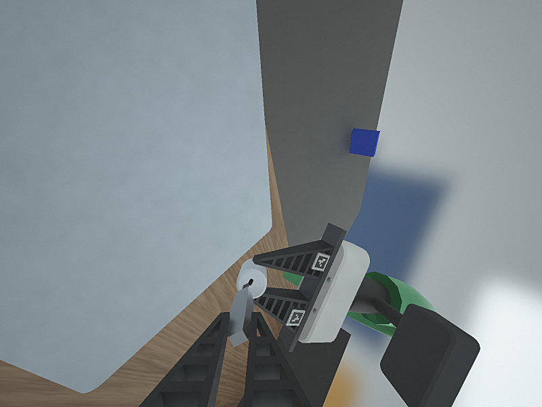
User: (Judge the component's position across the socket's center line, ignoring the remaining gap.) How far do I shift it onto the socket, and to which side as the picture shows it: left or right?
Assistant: 3 mm to the right
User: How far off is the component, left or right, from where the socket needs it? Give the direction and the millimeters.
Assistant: 3 mm left
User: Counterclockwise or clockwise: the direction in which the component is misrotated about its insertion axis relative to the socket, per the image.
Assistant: clockwise
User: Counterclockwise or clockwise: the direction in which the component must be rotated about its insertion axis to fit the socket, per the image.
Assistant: counterclockwise
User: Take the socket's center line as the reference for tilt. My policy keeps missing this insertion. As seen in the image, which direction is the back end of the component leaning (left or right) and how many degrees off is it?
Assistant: Right, 2 degrees
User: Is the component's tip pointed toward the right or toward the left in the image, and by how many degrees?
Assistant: Toward the left, 2°
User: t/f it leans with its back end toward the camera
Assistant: false
